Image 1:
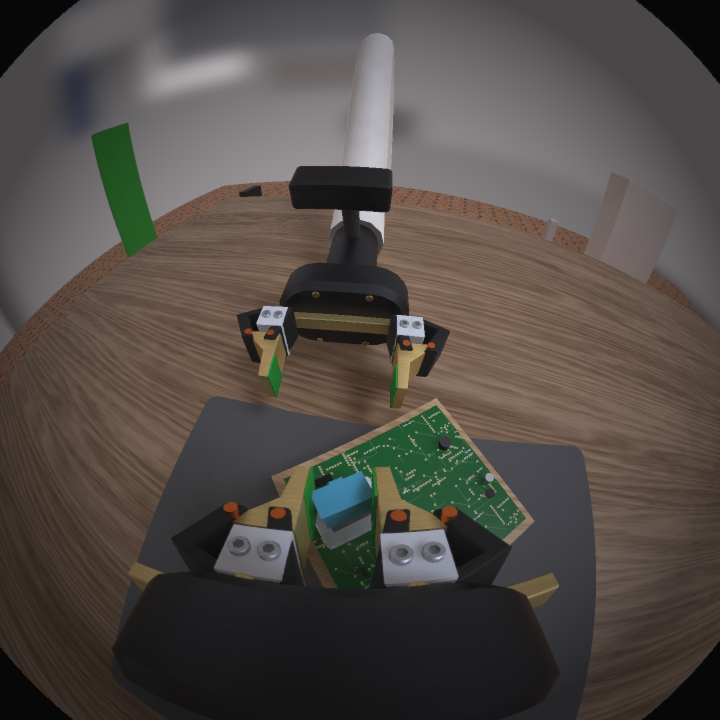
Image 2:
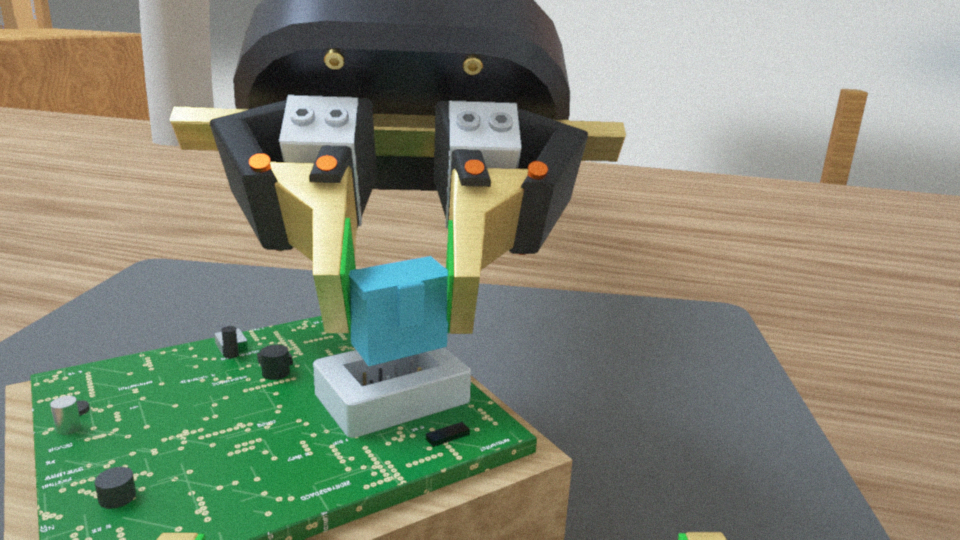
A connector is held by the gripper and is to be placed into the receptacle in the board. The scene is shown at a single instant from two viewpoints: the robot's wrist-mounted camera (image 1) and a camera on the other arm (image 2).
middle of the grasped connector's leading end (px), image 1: (344, 508)
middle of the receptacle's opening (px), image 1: (348, 511)
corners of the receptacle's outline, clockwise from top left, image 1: (321, 510), (362, 490), (375, 511), (333, 532)
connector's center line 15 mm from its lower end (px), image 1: (342, 498)
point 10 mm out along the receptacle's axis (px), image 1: (348, 506)
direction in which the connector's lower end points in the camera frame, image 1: [0.00, 0.72, 0.70]
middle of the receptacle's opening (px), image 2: (392, 365)
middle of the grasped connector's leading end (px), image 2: (399, 346)
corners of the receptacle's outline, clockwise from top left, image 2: (342, 364), (418, 345), (441, 365), (362, 386)
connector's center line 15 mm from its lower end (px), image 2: (399, 289)
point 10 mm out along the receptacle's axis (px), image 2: (391, 327)
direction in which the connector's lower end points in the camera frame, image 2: [-0.05, 0.91, 0.41]
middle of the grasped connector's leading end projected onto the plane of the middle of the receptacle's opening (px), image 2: (399, 364)
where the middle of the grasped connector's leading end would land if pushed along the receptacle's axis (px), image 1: (344, 511)

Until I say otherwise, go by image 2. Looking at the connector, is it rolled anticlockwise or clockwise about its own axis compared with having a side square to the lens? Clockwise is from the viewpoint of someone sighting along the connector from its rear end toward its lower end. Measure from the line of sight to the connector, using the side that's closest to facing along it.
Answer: anticlockwise

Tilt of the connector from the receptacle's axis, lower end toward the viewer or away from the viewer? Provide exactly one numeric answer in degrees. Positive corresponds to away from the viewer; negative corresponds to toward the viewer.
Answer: 3.6

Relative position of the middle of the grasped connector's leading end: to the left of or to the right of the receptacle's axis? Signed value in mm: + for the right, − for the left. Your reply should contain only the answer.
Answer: 2

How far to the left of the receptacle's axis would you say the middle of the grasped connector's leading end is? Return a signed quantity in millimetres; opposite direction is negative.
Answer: -2

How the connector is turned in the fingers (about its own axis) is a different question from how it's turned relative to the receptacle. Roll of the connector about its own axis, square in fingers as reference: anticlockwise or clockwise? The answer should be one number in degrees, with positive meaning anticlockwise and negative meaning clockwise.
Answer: 26.0
